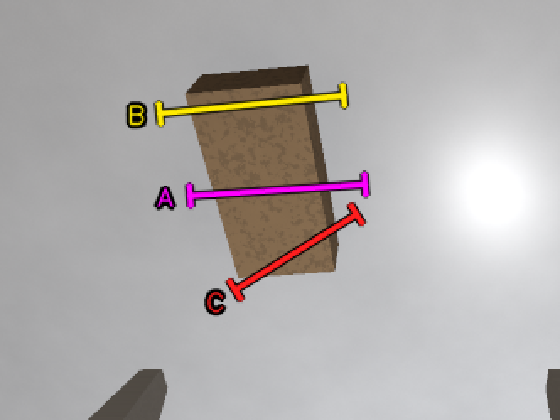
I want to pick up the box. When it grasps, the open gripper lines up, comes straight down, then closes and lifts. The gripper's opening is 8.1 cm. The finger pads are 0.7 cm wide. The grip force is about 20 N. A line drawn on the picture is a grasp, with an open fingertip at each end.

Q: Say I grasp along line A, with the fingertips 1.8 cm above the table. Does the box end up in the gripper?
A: Yes
